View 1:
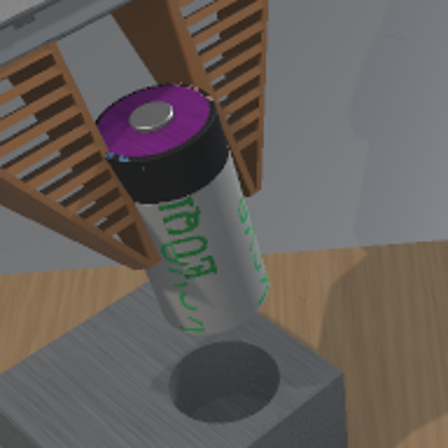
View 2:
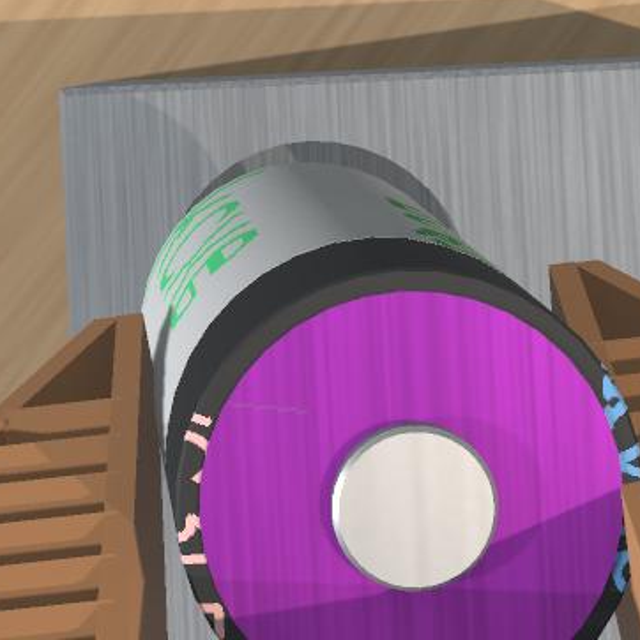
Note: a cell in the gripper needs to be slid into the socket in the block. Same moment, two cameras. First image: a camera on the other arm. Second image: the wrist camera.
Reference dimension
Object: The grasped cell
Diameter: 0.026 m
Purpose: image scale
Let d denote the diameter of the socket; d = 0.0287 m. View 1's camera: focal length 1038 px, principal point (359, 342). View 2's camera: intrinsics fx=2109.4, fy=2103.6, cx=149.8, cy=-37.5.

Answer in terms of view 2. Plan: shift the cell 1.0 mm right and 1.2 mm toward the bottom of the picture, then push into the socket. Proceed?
Not yet. Swing the cell's tail end 7° left and 3° toward the top of the picture, pivoting on its tip. Then make that move, and push it straight in.

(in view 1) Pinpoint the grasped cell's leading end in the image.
(215, 295)

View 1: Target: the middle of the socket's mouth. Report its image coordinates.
(224, 380)

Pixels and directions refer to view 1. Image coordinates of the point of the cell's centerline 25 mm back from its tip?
(186, 214)

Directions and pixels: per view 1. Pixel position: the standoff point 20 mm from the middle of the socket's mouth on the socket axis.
(214, 324)

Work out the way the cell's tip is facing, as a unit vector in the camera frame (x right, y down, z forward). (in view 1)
[0.15, 0.67, 0.73]

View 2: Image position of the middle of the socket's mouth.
(316, 295)

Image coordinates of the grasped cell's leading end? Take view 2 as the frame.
(306, 326)

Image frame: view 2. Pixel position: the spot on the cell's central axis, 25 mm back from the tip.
(349, 399)

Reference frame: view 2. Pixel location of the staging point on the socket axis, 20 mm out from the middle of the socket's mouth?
(317, 324)

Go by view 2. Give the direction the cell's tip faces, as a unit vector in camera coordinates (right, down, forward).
[-0.04, -0.02, 1.00]

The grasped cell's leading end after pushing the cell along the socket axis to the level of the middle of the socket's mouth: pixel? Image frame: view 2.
(306, 283)

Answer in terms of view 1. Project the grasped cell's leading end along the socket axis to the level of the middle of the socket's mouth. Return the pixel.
(230, 381)
